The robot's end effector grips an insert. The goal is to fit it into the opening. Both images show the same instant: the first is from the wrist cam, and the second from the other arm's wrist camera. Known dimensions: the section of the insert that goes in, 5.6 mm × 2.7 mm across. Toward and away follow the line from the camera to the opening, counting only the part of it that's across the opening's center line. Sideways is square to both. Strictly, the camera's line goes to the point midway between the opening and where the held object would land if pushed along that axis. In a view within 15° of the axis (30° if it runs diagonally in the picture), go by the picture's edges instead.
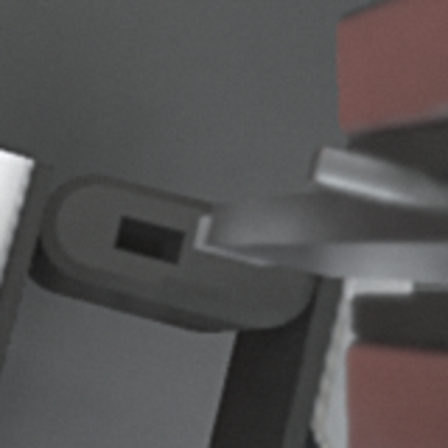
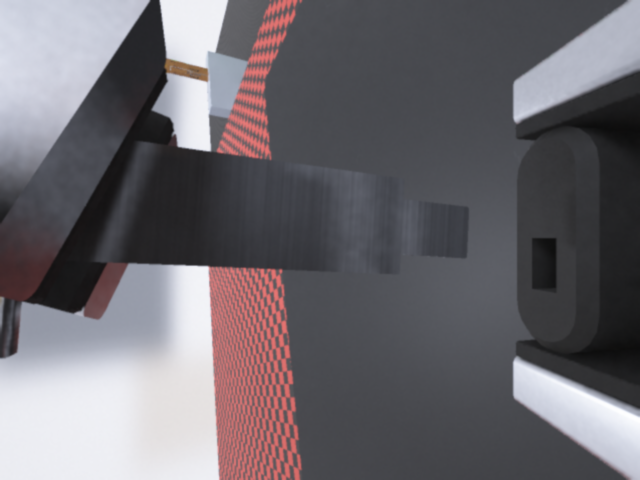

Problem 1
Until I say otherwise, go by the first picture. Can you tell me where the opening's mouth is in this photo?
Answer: (149, 240)
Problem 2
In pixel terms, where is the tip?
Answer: (228, 240)
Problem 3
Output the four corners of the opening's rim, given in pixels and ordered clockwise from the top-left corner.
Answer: (121, 214), (186, 231), (178, 265), (113, 248)
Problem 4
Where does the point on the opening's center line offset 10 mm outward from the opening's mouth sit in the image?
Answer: (180, 225)
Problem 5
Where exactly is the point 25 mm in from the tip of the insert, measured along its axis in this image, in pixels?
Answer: (391, 237)
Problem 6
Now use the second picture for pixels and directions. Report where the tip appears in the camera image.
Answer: (459, 233)
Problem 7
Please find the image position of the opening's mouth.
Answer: (543, 264)
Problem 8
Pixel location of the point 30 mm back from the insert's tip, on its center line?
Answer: (171, 207)
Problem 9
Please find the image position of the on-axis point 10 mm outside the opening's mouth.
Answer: (470, 265)
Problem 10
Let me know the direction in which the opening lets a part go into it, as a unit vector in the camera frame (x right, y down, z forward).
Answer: [0.98, 0.00, 0.20]
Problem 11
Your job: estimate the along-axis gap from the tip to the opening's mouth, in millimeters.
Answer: 11.8 mm
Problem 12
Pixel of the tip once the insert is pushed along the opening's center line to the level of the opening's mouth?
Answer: (548, 233)
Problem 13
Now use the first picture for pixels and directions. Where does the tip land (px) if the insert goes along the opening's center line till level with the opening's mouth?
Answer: (186, 256)
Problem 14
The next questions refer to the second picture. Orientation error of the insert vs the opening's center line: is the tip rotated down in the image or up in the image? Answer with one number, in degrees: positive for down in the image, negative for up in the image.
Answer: 4
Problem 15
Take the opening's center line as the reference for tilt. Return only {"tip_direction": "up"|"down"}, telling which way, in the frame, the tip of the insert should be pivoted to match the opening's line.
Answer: {"tip_direction": "up"}
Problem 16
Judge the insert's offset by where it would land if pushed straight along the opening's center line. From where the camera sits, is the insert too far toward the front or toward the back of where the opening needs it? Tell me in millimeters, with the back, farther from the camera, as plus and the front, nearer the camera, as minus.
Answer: -0.7 mm
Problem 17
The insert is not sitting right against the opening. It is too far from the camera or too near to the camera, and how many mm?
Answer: Too near to the camera, by 0.7 mm.
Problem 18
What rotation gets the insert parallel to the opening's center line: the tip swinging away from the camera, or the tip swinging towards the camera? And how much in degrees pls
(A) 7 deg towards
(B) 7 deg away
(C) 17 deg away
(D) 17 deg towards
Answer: A
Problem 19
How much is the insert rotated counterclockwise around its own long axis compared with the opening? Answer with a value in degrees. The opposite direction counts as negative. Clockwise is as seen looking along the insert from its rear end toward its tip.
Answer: 1
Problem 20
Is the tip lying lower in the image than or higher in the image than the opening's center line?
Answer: Higher
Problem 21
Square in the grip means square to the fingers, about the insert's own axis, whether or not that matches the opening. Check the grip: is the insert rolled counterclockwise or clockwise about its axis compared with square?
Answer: Clockwise
